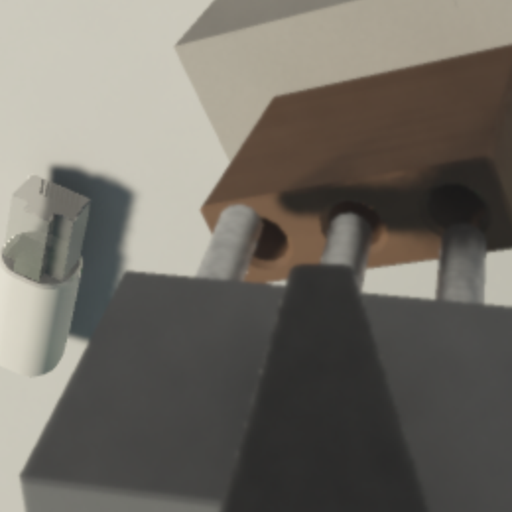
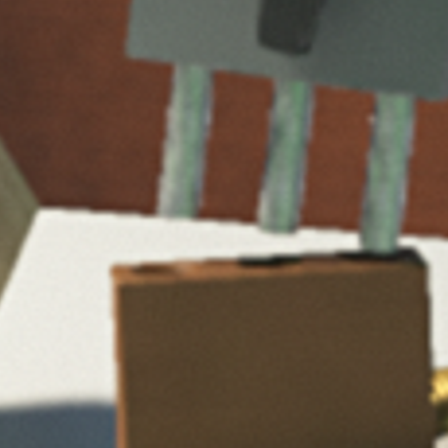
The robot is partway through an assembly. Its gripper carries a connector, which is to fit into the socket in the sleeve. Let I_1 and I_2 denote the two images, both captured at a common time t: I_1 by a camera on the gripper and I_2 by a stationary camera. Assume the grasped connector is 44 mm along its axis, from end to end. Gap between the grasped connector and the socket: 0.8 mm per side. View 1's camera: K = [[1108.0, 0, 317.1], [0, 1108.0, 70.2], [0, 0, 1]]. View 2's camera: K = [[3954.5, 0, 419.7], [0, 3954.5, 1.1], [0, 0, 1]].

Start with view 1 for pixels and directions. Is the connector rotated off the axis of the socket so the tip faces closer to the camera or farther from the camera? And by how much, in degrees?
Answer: farther, 6 degrees
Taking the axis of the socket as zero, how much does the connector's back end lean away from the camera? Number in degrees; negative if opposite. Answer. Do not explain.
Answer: -6
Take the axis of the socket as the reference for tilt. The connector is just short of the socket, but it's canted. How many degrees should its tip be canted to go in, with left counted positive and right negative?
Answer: -6°
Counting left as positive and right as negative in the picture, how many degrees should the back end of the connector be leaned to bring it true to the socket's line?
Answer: 6°
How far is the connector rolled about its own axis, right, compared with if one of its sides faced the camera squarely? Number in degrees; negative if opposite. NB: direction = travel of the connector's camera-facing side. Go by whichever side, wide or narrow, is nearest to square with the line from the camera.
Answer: -10
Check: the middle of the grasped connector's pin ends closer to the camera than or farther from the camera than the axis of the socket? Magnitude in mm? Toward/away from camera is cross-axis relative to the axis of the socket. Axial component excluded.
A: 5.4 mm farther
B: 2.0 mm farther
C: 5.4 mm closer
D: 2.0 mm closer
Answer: D
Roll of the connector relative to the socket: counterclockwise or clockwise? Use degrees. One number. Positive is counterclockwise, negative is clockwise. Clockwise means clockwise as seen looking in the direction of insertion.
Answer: -22
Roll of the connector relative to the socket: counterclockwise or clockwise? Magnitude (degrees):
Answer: clockwise, 22 degrees
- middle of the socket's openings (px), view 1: (353, 228)
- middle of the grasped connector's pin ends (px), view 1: (350, 232)
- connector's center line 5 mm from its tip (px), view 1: (344, 259)
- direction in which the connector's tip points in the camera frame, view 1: [0.16, -0.44, 0.89]
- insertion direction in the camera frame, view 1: [0.30, -0.48, 0.83]
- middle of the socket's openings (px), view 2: (268, 262)
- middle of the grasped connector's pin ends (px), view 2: (277, 232)
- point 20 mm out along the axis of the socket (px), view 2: (261, 89)
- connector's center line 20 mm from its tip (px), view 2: (297, 60)
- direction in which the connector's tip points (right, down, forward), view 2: [-0.12, 0.99, 0.08]
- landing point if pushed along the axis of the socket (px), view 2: (278, 259)
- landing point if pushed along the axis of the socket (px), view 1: (358, 215)
